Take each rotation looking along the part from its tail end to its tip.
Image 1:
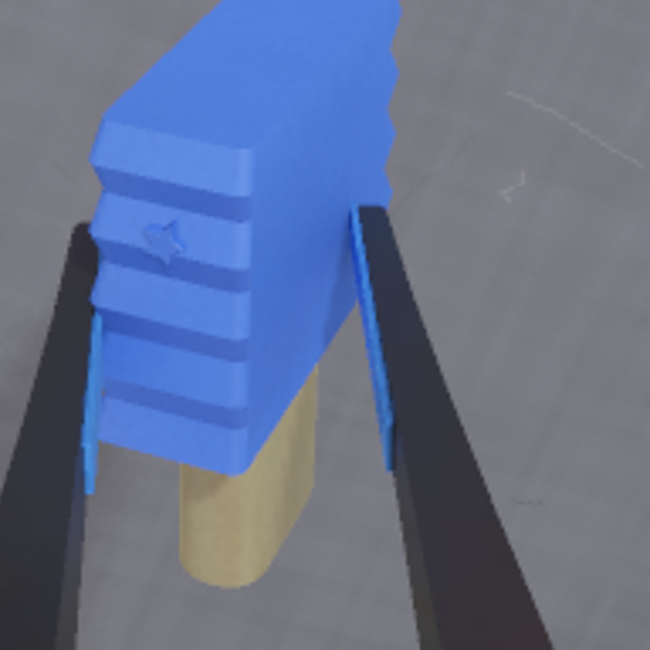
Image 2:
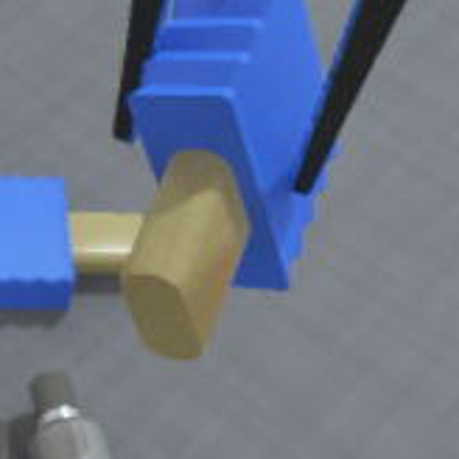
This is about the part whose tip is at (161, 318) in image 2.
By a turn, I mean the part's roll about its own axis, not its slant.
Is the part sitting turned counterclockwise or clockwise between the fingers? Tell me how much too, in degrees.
clockwise, 25 degrees
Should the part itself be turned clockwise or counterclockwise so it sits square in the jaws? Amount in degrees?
counterclockwise, 25 degrees
